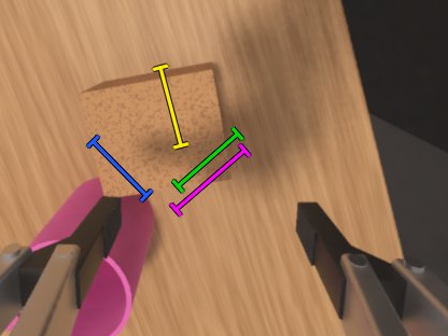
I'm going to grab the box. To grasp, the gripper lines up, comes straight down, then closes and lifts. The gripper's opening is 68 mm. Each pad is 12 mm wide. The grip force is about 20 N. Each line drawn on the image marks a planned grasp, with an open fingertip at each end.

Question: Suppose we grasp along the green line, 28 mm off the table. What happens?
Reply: It slips out as the fingers close.
